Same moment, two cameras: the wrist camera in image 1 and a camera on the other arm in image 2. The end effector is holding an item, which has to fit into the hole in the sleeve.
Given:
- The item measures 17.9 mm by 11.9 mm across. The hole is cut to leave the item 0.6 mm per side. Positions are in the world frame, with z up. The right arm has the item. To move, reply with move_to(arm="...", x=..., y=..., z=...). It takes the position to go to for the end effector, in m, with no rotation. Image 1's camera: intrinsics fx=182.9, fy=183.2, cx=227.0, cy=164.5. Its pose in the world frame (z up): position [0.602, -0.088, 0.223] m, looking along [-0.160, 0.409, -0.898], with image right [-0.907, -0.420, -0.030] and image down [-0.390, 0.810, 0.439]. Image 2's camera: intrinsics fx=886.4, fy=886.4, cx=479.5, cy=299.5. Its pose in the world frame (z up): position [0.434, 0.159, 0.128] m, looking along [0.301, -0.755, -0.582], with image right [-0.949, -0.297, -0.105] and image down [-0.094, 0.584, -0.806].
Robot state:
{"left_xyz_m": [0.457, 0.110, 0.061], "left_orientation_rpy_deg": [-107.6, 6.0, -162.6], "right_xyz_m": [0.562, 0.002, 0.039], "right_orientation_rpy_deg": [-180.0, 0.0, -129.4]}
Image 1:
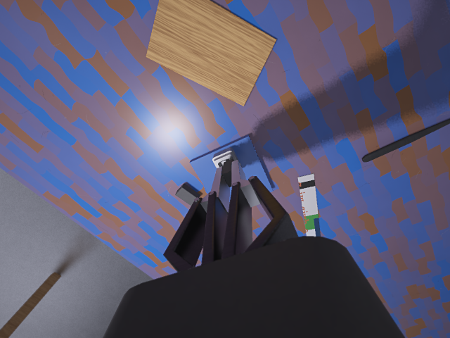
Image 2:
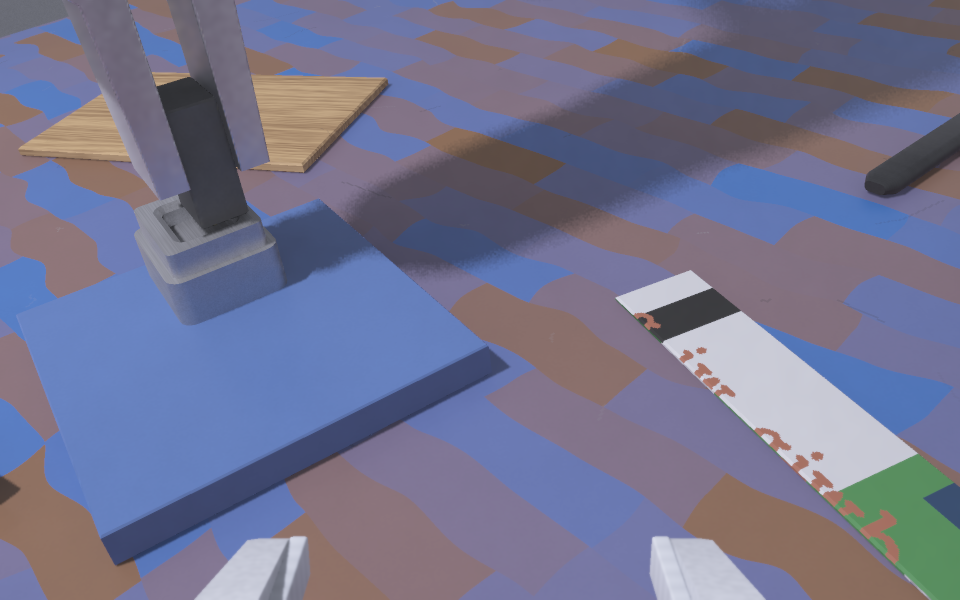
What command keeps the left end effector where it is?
move_to(arm="left", x=0.457, y=0.110, z=0.061)
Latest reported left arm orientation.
[-107.6, 6.0, -162.6]
